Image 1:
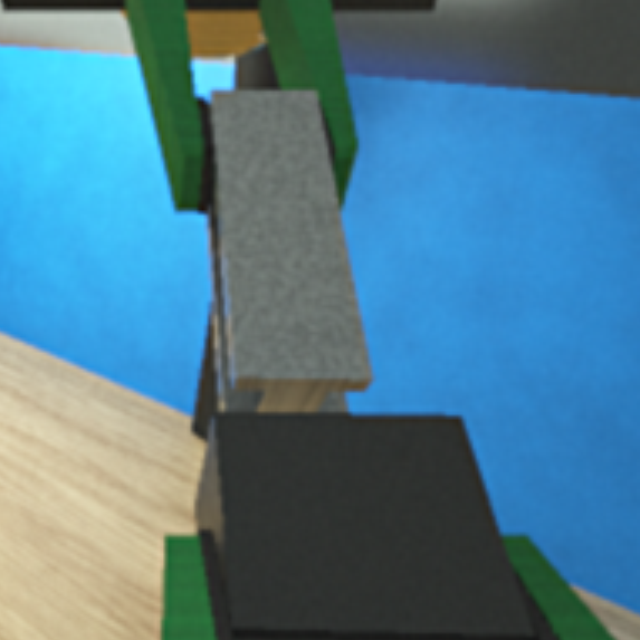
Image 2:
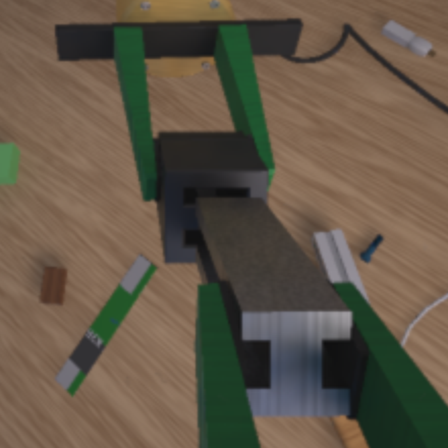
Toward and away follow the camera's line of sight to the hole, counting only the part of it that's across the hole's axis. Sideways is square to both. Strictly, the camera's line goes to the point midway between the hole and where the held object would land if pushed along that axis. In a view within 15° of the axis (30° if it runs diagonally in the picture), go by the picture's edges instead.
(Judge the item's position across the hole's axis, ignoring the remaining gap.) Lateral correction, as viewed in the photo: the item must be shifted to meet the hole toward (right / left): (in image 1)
Right

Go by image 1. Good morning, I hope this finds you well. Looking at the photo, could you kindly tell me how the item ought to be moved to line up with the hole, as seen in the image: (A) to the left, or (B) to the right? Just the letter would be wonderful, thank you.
B

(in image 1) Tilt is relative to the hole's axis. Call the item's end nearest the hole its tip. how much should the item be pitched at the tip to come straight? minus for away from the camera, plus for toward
+8°

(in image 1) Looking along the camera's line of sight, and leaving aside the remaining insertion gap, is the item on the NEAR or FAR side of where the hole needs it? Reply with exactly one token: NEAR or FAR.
NEAR

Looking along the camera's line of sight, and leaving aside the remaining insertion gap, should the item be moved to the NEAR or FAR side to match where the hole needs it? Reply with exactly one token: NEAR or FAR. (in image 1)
FAR

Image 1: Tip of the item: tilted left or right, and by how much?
Left by 2°
